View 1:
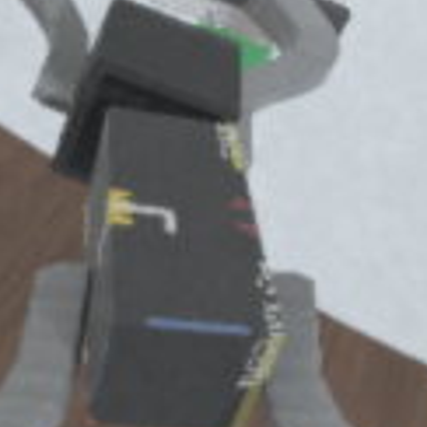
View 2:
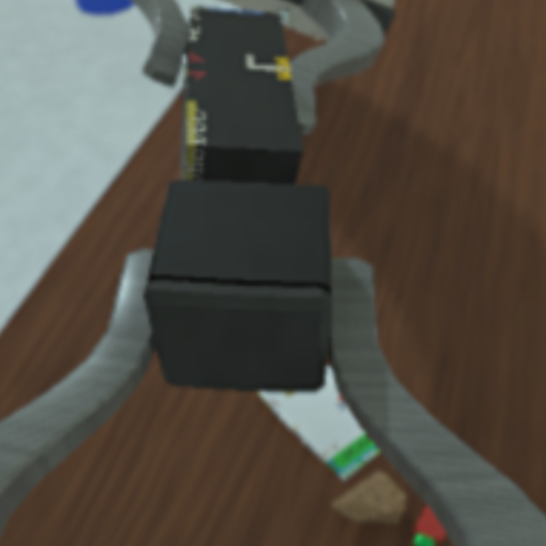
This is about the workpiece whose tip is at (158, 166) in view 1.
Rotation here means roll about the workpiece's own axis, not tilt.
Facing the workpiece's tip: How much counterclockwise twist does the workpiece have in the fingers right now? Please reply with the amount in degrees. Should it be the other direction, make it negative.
14
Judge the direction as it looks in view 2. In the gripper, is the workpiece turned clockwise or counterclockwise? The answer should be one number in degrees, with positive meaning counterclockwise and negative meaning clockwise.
14
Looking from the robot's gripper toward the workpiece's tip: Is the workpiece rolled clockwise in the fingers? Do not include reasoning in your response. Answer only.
yes
